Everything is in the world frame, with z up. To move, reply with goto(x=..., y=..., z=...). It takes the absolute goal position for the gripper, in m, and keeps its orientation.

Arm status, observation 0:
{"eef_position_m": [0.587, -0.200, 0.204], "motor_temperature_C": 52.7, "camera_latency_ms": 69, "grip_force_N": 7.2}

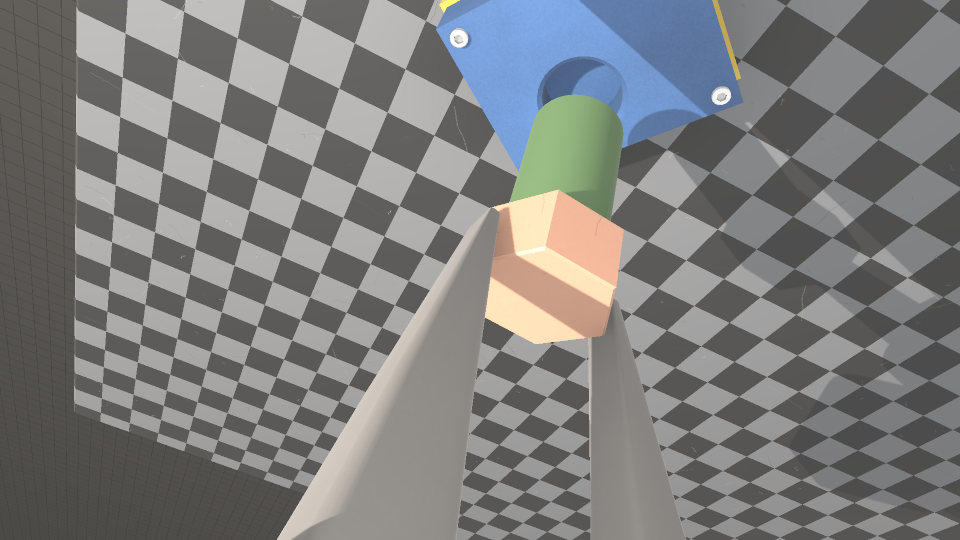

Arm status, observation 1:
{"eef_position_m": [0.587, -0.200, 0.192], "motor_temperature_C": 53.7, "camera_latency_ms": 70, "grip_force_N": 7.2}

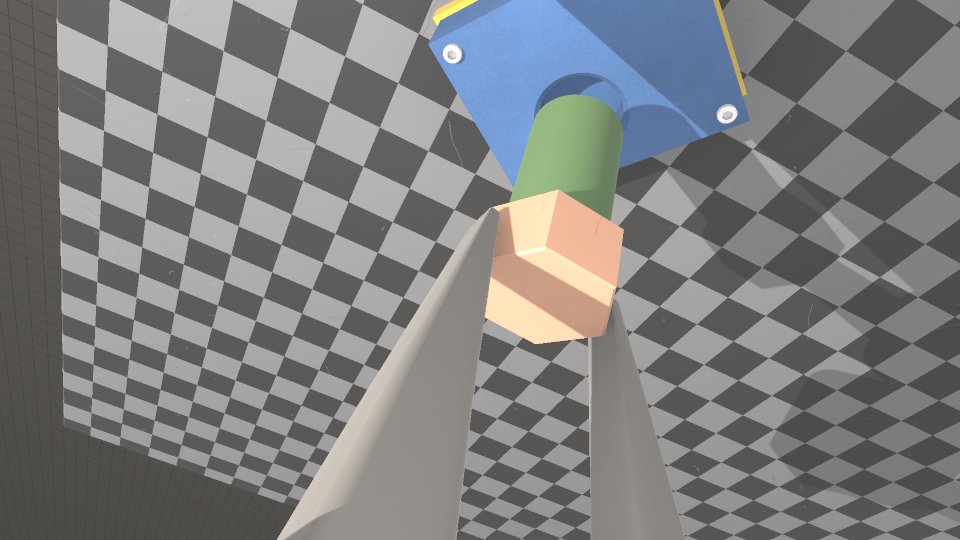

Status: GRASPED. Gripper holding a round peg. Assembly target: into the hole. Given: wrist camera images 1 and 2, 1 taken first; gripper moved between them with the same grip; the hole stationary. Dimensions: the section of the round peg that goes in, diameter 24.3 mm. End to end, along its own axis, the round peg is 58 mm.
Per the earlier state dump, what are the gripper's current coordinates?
[0.587, -0.200, 0.192]

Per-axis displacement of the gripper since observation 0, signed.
[0.000, 0.000, -0.012]

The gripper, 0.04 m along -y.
goto(x=0.587, y=-0.240, z=0.192)
